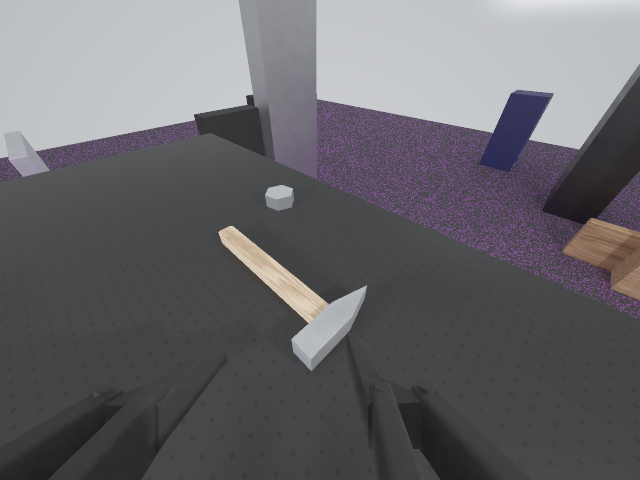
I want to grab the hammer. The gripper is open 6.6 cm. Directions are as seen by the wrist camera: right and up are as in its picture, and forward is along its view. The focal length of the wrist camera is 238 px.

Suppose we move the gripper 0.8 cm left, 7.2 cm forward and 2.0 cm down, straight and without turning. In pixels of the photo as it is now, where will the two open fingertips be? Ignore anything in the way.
(250, 332) and (327, 332)

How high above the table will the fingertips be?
-0.6 cm

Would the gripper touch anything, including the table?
Yes.

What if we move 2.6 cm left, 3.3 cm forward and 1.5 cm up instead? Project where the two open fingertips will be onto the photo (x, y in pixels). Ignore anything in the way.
(208, 303) and (303, 303)

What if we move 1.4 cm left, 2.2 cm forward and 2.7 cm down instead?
(218, 373) and (321, 372)
